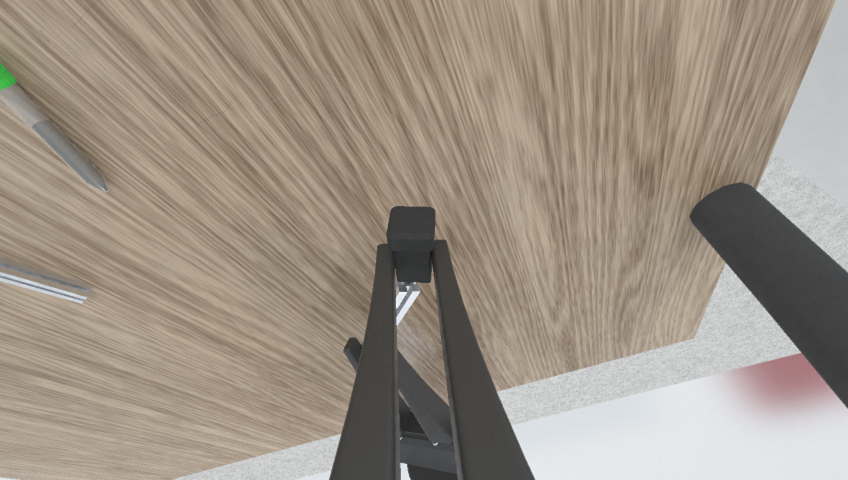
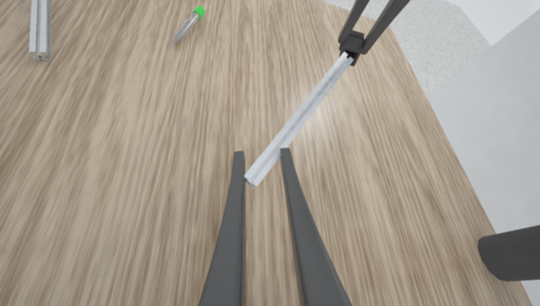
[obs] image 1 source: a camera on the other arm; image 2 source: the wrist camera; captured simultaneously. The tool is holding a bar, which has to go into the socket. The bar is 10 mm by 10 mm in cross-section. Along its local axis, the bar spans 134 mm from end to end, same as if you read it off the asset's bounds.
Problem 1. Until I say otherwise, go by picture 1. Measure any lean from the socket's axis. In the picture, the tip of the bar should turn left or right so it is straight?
left
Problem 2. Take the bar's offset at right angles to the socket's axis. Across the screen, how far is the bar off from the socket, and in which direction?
3.6 mm to the left
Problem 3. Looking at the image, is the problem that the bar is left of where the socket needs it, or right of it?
It's left of it.
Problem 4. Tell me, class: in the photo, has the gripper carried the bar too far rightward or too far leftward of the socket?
It has carried it too far leftward.
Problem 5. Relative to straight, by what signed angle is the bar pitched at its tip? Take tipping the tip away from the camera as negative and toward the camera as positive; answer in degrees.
+13°
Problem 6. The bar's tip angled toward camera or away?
toward
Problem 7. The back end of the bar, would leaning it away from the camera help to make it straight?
No
